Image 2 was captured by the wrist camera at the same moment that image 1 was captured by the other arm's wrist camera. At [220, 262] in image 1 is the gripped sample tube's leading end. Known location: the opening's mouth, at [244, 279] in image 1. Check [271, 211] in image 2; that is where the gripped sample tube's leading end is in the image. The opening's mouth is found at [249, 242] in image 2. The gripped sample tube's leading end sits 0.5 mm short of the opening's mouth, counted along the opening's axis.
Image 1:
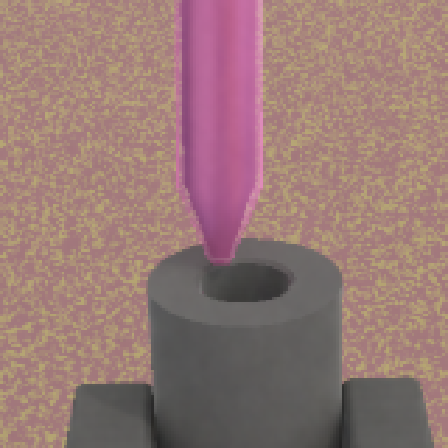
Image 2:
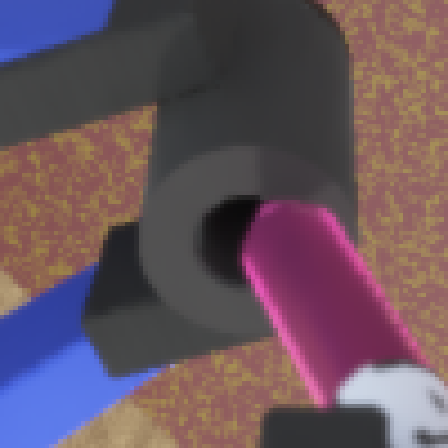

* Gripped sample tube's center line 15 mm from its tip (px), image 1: [219, 138]
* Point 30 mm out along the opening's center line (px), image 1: [238, 32]
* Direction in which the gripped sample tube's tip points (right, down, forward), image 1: [0.01, 0.99, 0.13]
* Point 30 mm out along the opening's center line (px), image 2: [241, 407]
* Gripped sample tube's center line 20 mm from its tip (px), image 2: [322, 297]
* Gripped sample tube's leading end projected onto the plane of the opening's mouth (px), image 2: [271, 209]
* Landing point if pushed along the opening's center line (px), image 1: [220, 266]
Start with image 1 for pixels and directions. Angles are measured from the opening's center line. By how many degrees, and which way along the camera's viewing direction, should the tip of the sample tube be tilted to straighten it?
15° away from the camera
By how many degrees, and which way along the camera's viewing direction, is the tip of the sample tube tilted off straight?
15° toward the camera
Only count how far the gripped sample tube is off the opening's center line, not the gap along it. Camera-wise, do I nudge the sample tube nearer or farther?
nearer
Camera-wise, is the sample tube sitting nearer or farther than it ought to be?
farther
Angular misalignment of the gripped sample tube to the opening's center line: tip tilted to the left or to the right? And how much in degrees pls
1° left
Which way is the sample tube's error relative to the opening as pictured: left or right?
Left
